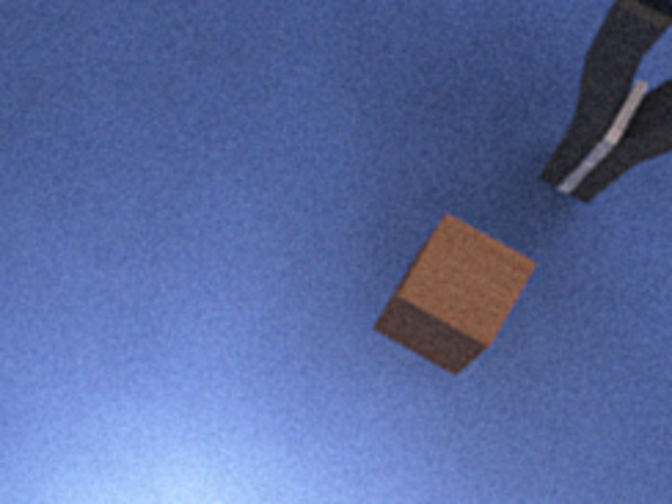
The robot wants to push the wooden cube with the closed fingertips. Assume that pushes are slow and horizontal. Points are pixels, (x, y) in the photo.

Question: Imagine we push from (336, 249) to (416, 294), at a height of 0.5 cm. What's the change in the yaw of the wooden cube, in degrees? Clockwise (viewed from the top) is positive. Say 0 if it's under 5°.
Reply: 0
